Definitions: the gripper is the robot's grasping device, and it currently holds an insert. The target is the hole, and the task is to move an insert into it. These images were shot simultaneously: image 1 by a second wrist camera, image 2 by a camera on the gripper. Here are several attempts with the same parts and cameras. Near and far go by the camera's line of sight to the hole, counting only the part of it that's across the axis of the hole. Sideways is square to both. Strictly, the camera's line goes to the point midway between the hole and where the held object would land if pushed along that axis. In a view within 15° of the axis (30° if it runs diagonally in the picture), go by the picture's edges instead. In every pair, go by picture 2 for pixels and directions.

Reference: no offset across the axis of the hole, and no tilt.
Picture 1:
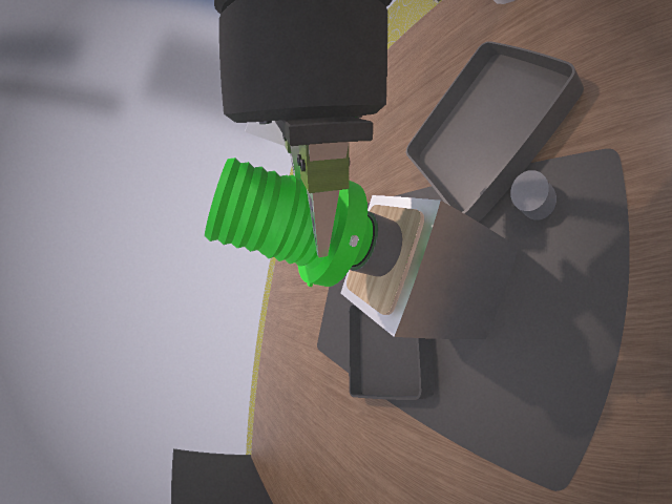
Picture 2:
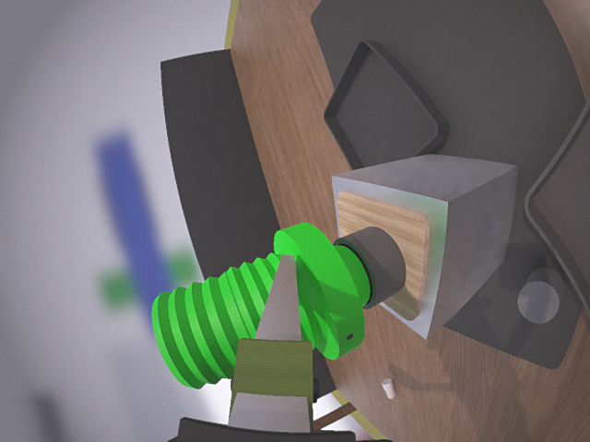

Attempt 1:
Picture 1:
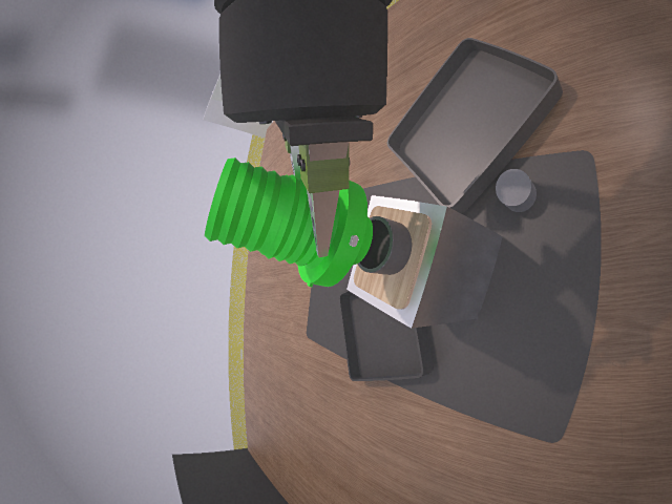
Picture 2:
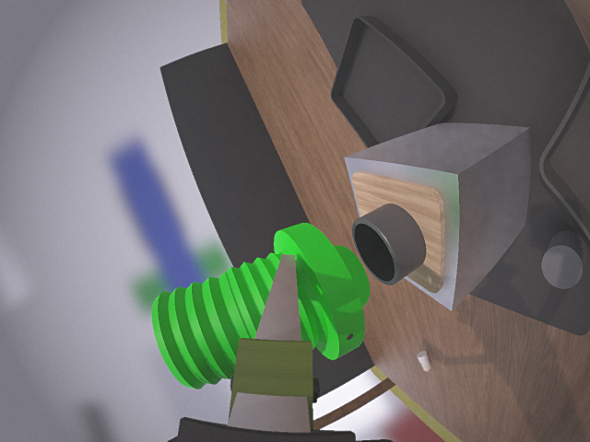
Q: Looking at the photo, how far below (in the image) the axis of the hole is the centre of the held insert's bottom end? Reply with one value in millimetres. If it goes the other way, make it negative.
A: +3.4

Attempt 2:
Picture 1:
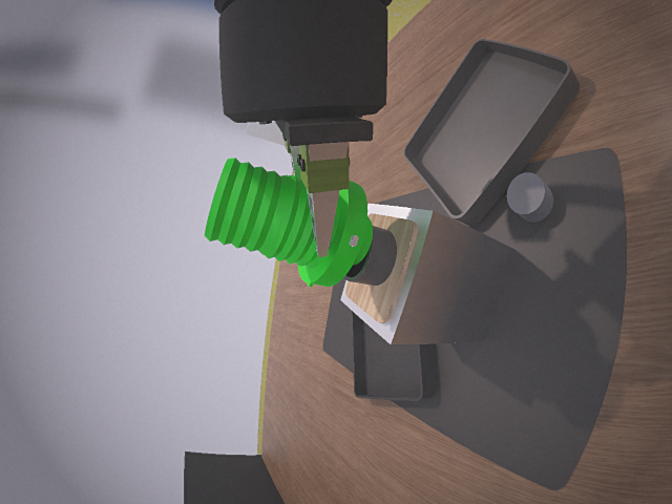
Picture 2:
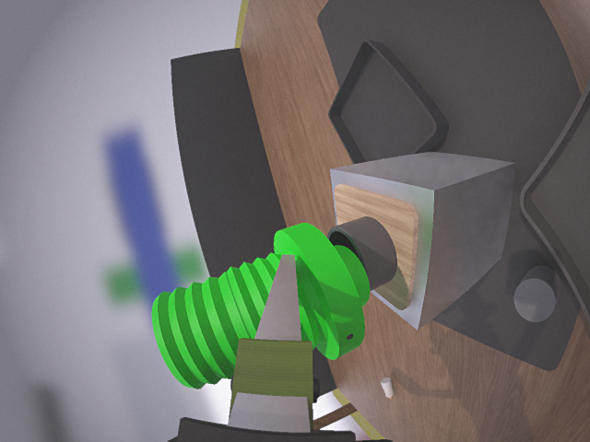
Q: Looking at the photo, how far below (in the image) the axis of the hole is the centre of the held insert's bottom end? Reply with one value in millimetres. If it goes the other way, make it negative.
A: +6.7
